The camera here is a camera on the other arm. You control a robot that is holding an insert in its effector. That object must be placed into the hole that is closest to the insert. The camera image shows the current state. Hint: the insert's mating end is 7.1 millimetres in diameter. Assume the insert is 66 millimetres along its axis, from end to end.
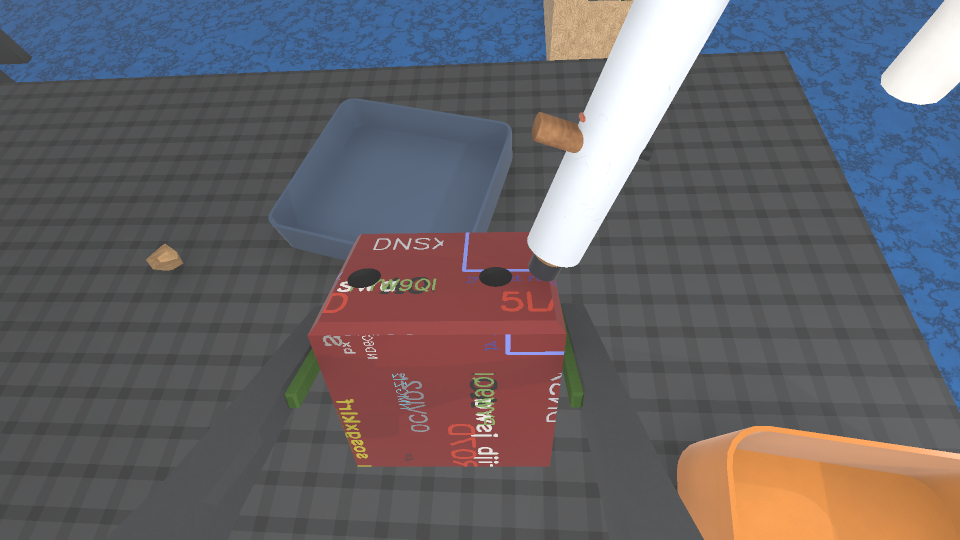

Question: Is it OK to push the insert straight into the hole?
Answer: Not yet. Tilt the insert's back end 18° to the left and 3° further from the camera, pivoting on its tip. Shift the insert 11 mm to the left and 2 mm further from the camera. Then slide it straight in.
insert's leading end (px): x=542, y=271
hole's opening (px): x=495, y=276
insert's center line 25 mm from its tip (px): x=590, y=175
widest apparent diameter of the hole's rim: 33 px
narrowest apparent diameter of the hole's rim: 20 px
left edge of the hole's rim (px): x=479, y=276
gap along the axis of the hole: 3 mm
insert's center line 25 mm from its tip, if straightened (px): x=549, y=166
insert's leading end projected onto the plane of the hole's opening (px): x=541, y=282
